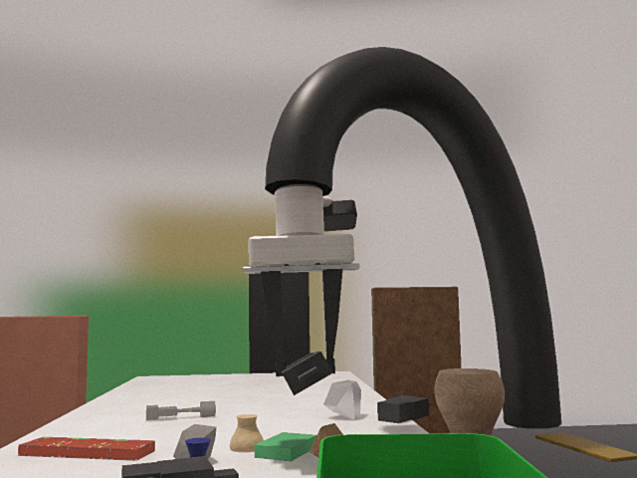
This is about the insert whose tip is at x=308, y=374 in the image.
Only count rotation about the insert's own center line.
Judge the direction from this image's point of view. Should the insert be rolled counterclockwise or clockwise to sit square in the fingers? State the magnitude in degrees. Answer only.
clockwise, 27°
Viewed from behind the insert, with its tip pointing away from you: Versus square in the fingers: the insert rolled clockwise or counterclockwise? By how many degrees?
clockwise, 27°
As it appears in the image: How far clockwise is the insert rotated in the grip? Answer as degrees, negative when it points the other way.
-27
